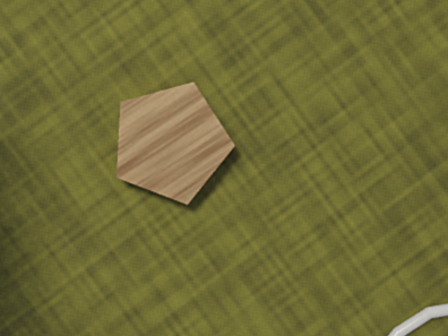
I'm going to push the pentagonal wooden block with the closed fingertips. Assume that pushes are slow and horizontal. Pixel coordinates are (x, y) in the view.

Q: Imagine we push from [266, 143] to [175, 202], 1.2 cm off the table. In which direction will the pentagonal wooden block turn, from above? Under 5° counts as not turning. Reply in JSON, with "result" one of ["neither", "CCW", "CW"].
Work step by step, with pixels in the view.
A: In the view, it goes mostly left.
The center of mass is at [170, 142].
The push's line passes below the center of mass.
Pushing left, below the center of mass, turns it clockwise.
Answer: {"result": "CW"}
